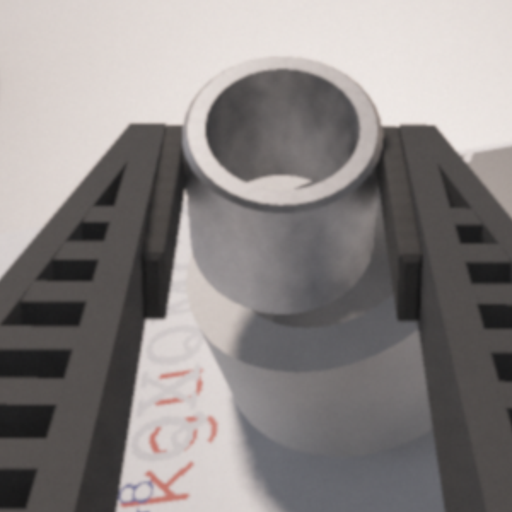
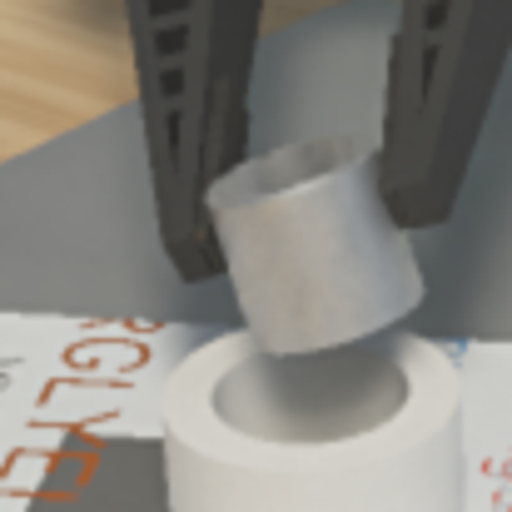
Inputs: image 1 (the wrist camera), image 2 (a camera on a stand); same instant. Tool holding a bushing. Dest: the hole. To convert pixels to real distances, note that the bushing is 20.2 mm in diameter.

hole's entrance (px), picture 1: [326, 247]
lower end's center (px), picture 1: [281, 233]
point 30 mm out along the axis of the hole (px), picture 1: [248, 52]
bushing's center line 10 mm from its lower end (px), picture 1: [282, 177]
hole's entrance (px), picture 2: [310, 392]
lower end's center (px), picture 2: [339, 316]
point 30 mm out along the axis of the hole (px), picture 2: [294, 156]
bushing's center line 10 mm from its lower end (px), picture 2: [311, 235]
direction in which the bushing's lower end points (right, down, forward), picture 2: [0.30, 0.89, 0.34]
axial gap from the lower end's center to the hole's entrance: 7.8 mm
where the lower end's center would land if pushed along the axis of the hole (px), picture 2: [342, 375]
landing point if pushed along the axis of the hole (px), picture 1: [301, 279]
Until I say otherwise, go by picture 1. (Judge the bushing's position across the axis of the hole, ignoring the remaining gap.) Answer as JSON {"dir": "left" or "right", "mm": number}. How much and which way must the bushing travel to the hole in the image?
{"dir": "right", "mm": 4.0}
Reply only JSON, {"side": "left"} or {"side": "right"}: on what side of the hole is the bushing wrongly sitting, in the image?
{"side": "left"}
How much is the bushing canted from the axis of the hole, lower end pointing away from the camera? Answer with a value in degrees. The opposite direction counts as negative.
13.4
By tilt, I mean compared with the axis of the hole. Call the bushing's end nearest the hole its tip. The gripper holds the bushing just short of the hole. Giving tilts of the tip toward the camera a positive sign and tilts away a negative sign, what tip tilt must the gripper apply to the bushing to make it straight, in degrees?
+13.4°
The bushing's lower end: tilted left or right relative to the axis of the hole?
left
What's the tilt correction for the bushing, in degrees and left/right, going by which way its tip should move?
13.4° right
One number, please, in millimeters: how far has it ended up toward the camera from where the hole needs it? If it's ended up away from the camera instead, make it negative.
+3.1 mm
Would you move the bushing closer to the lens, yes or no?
No
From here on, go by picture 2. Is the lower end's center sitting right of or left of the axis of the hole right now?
right
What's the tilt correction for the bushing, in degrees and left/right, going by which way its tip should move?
14.3° left
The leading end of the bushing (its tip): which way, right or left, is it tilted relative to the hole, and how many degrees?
Right, 14.3°
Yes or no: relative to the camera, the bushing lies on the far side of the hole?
Yes
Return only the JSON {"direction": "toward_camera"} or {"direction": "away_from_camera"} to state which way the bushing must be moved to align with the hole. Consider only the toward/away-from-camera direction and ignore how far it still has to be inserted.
{"direction": "toward_camera"}
